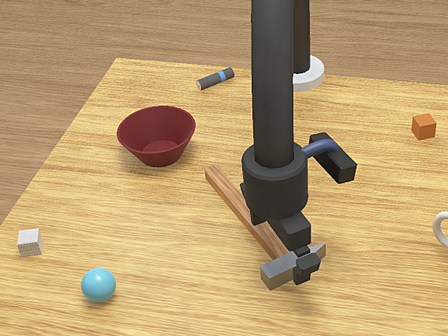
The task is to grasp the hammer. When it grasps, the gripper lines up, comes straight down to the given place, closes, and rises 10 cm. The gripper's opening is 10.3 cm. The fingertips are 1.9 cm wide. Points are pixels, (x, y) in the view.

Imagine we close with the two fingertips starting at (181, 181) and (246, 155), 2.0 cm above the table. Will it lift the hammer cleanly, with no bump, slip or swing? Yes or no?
No
